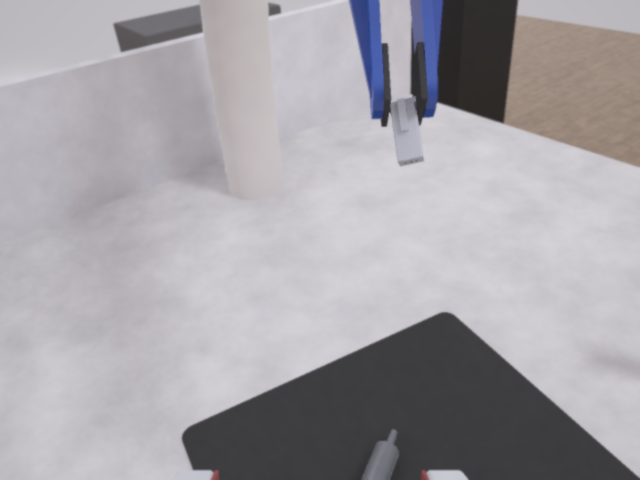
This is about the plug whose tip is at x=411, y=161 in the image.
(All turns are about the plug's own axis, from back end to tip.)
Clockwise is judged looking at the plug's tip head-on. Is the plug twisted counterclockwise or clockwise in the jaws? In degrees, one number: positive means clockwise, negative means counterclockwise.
-18
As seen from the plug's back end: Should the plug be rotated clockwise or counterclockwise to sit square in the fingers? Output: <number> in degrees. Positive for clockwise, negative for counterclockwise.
-18
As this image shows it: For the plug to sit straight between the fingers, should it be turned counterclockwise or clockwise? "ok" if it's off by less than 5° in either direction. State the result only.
Clockwise
